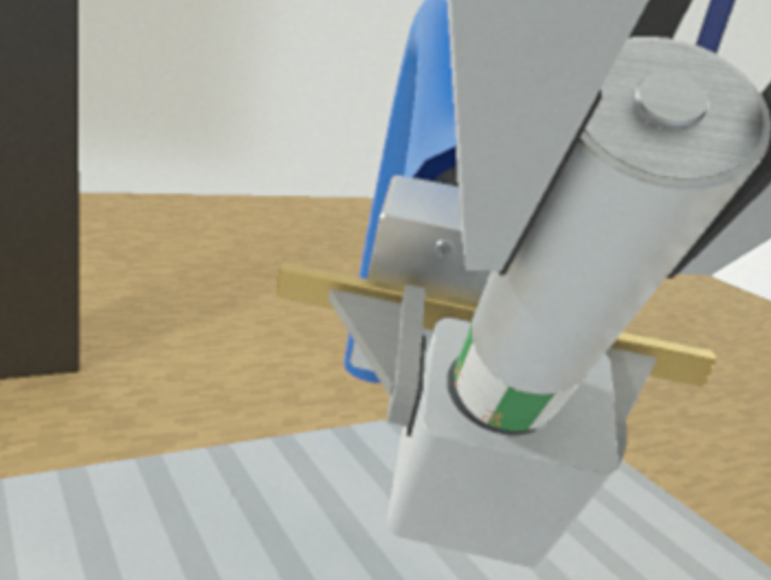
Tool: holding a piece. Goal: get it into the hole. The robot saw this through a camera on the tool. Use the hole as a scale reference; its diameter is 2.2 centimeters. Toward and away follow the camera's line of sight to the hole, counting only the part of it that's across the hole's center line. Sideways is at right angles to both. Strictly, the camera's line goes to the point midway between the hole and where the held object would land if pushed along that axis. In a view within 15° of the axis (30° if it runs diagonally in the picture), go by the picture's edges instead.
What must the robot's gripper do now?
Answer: Tilt the piece's back end 14° farther from the camera, pivoting on its tip. Move the piece 0.7 mm left and 1.7 mm farther from the camera. Then guide it straight in.

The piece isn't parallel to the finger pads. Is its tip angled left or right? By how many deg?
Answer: Right, 3°
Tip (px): (509, 379)
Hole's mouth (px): (501, 388)
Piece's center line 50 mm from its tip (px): (599, 222)
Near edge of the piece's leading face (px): (487, 424)
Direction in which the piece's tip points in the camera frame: [0.01, 0.45, 0.89]
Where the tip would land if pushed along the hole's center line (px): (501, 396)
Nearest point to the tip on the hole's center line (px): (509, 371)
